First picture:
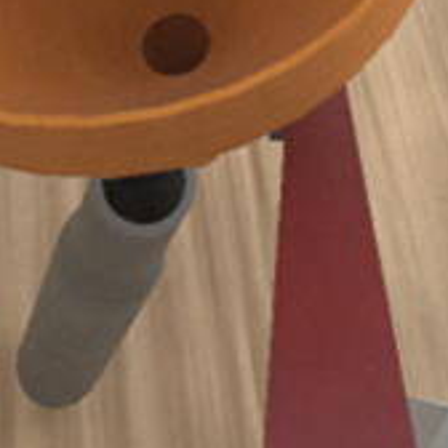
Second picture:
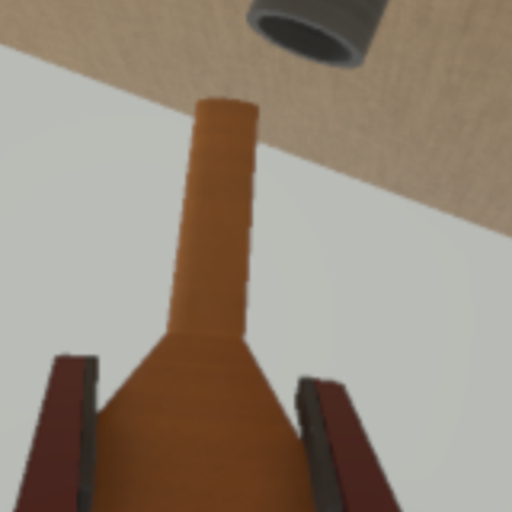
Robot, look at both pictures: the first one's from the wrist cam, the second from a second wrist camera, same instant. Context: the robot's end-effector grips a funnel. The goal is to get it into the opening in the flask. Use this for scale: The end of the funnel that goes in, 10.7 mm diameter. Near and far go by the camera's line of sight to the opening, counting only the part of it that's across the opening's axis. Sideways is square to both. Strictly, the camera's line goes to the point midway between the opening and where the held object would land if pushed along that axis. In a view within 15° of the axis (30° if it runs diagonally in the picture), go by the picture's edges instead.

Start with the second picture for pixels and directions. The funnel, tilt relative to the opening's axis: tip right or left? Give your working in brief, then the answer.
Tip at (227,105)
50 mm back along its center line: (192,476)
If it were straight, that would be at (82,449)
The difference has a component of 112.1 px right
At about 7.52 px/mm, that's 112.1 / 7.52 = 14.9 mm
Its back end leans asin(14.9 / 50) = 17° that way, so its tip points left
Answer: Left
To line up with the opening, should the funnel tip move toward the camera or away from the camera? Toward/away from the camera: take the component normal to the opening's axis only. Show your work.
The second picture: tip at (227,105), opening at (304,40)
The first picture: tip at (197,140), opening at (144,181)
Let g be the gap along the axis, d the offset away from the second picture's camera, and s the offset to the right in the second picture
s ≈ -6.1 mm
In the second picture it looks 11.6 mm out along the axis: 0.96 g + 0.29 d + 0.01 s = 11.6
In the first picture it looks 8.4 mm out along the axis: 0.38 g + 0.85 d - 0.36 s = 8.4
Solving: g = 11.5 mm, d = 2.2 mm
Answer: Toward
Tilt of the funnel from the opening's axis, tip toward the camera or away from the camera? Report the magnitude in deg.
Toward, 1 degree
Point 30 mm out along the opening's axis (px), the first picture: (182,100)
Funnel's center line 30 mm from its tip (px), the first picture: (177,48)
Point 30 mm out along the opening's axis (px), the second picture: (217,247)
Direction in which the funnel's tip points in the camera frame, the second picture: [0.10, -1.00, 0.03]
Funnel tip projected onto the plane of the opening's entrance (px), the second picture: (260,27)
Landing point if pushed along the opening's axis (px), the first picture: (182,169)
